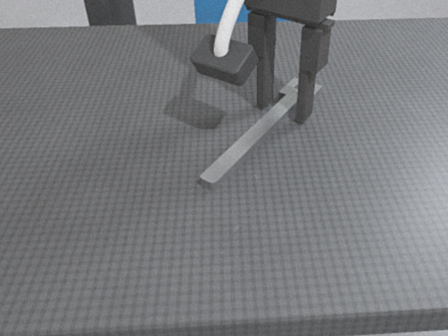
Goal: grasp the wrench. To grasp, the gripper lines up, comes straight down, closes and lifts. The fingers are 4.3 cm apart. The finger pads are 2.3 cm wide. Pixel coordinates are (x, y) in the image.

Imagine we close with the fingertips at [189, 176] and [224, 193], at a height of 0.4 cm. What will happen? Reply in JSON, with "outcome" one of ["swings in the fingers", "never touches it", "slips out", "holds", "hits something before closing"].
{"outcome": "swings in the fingers"}
